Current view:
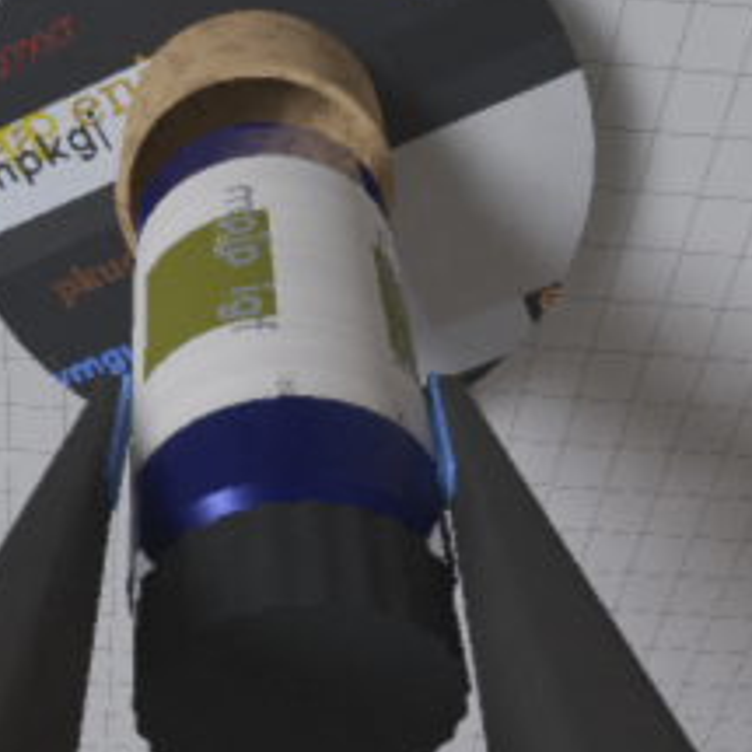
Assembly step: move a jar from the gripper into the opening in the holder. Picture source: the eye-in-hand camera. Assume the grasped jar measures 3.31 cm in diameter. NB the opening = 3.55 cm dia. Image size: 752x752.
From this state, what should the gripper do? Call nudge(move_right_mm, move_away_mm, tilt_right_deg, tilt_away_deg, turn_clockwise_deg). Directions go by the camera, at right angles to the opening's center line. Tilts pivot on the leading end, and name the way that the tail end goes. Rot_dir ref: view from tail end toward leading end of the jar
nudge(-0.7, 0.2, -2, -7, 0)
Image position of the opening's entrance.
(254, 199)
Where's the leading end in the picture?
(261, 223)
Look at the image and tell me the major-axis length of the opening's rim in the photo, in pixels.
255
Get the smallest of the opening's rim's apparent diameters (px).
231
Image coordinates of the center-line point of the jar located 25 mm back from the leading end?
(271, 342)
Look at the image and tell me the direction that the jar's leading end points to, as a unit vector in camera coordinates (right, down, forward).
[-0.03, -0.70, 0.71]
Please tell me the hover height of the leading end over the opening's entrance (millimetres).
7
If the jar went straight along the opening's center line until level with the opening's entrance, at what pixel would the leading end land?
(260, 197)
